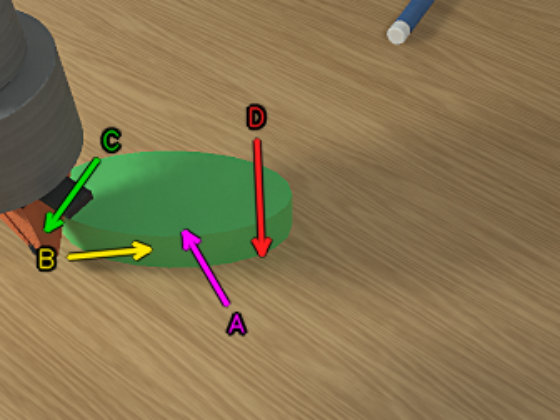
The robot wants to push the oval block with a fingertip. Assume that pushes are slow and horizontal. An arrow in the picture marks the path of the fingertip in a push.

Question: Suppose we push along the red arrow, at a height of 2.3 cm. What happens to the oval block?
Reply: It slides, and turns clockwise by about 40° (seen from above).
